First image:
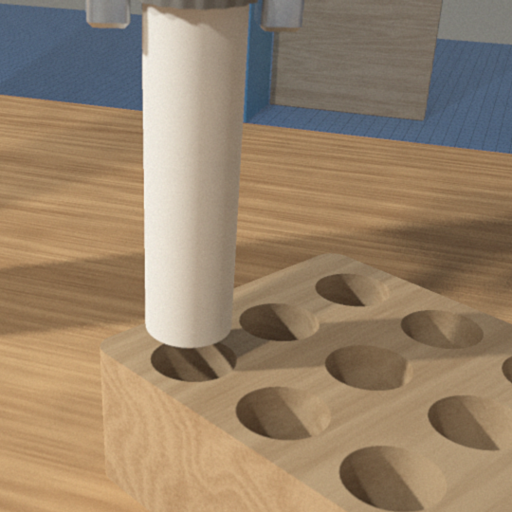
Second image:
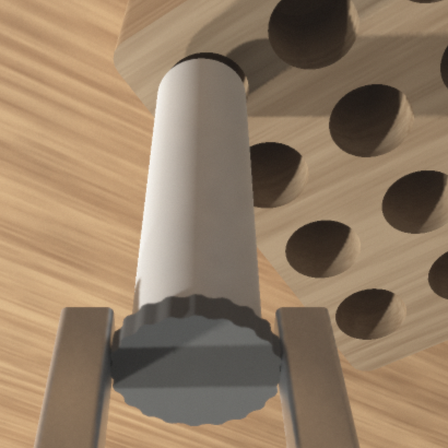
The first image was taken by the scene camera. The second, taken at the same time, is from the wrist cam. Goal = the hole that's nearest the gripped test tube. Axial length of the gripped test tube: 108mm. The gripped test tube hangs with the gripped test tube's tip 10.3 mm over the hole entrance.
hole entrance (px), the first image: [193, 359]
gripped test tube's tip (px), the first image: [188, 326]
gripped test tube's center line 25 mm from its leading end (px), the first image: [190, 258]
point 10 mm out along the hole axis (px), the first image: [194, 332]
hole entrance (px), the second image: [206, 91]
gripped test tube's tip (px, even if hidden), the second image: [201, 96]
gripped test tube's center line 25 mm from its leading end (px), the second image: [200, 140]
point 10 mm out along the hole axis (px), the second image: [205, 105]
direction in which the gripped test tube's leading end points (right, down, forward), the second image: [0.03, -0.60, 0.80]
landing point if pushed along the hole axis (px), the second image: [202, 81]
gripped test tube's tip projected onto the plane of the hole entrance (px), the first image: [188, 353]
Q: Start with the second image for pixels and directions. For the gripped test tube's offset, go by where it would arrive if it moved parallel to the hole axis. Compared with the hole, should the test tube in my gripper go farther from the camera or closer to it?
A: It should go farther from the camera.
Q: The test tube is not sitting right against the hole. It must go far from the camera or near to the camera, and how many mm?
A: Far from the camera, by 3.7 mm.
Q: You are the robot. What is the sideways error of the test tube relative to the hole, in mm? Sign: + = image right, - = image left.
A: -1.4 mm
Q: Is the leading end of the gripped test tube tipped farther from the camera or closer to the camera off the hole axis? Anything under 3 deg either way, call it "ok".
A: closer
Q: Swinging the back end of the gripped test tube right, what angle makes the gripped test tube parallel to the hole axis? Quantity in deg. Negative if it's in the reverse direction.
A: 0
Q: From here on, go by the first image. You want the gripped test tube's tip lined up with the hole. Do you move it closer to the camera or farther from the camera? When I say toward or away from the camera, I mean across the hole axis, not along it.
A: closer
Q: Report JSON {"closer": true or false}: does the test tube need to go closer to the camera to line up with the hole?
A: {"closer": true}
